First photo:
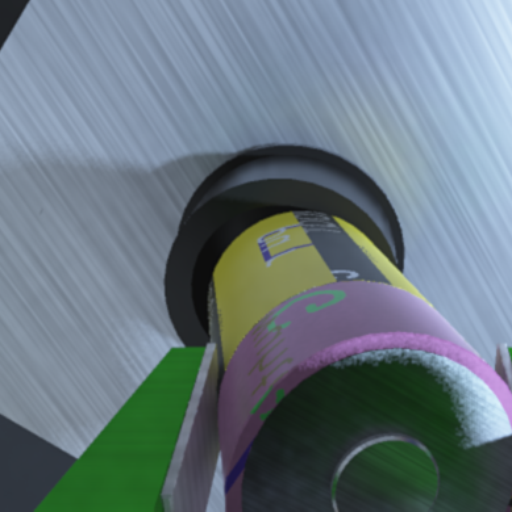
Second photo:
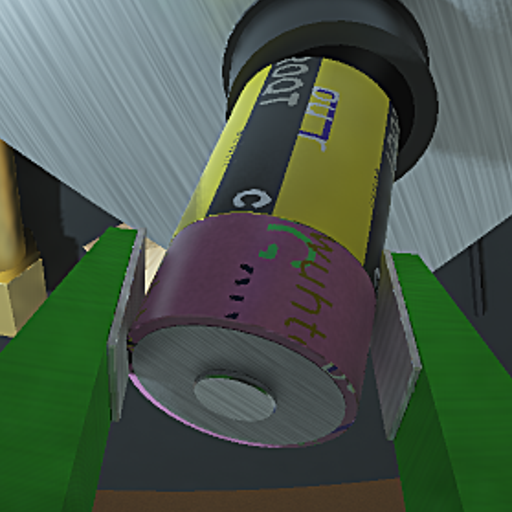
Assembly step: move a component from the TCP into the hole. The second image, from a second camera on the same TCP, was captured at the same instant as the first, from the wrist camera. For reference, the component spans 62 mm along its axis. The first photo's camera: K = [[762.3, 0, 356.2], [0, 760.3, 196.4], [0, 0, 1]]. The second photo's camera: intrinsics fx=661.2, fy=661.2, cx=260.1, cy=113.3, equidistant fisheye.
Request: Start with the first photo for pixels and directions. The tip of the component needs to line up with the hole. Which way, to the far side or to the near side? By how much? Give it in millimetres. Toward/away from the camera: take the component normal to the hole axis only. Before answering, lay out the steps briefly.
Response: The first photo: tip at (300, 299), hole at (282, 291)
The second photo: tip at (316, 127), hole at (333, 119)
Let g be the gap along the axis, d the offset away from the first photo's camera, and s the offset to the right in the first photo
s ≈ 3.5 mm
In the first photo it looks 0.6 mm out along the axis: 0.4 g + 0.91 d - 0.03 s = 0.6
In the second photo it looks 1.3 mm out along the axis: 0.54 g - 0.74 d - 0.4 s = 1.3
Solving: g = 3.8 mm, d = -0.9 mm
Answer: far side, 0.9 mm
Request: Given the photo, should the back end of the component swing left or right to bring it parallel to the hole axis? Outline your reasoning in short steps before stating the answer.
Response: Tip at (300, 299)
50 mm back along its center line: (360, 431)
If it were straight, that would be at (270, 470)
The difference has a component of 80.6 px right
At about 8.41 px/mm, that's 80.6 / 8.41 = 9.6 mm
Its back end leans asin(9.6 / 50) = 11° that way, so its tip points left
Answer: left
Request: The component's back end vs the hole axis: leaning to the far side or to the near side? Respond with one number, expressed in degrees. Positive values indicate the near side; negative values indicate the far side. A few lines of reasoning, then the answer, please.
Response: Tip at (300, 299)
50 mm back along its center line: (360, 431)
If it were straight, that would be at (270, 470)
The difference has a component of 47.9 px to the near side
At about 7.32 px/mm, that's 47.9 / 7.32 = 6.5 mm
Its back end leans asin(6.5 / 50) = 7° that way, so its tip points to the far side
Answer: 7
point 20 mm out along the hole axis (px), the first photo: (270, 341)
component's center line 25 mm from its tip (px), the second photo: (291, 213)
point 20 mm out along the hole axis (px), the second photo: (341, 178)
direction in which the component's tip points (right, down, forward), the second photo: [0.24, -0.57, 0.79]
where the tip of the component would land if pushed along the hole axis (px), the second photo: (315, 118)
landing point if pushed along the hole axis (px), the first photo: (301, 291)
